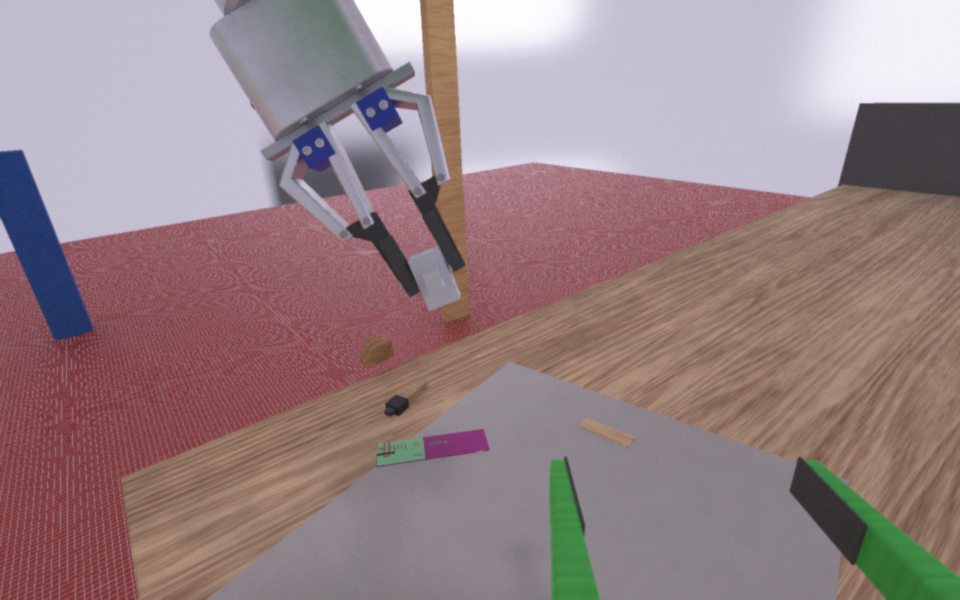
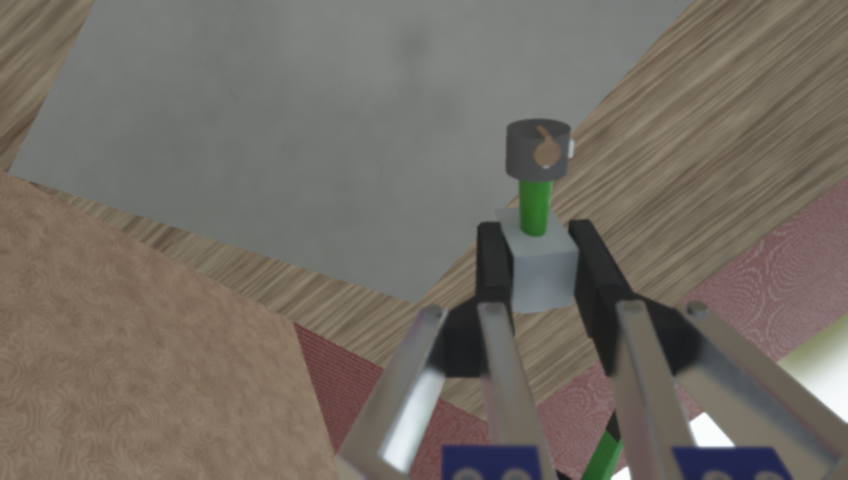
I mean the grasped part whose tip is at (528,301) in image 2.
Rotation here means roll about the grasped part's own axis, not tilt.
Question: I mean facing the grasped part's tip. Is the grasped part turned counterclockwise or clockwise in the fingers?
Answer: clockwise
